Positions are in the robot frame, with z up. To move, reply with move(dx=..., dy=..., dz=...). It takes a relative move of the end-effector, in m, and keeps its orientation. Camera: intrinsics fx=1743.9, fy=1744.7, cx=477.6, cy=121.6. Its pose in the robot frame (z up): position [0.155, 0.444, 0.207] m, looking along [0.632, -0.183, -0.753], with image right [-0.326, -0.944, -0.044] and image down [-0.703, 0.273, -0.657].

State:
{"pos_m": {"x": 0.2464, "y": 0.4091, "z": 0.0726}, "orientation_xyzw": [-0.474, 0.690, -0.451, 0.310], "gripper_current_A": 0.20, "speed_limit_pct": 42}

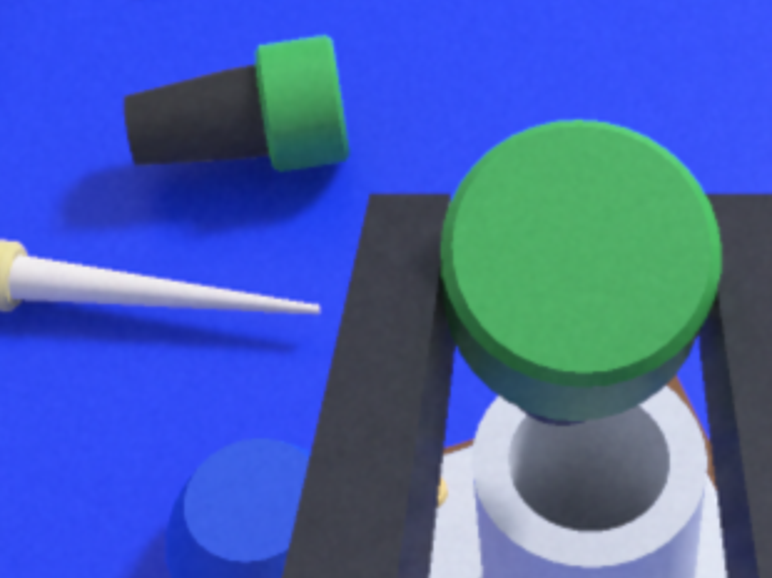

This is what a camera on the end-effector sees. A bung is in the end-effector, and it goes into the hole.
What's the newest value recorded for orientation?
[-0.474, 0.690, -0.451, 0.310]
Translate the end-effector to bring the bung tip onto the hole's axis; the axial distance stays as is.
move(dx=-0.0031, dy=-0.0019, dz=0.0000)
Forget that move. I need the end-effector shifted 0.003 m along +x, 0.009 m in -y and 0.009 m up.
move(dx=0.0030, dy=-0.0090, dz=0.0090)
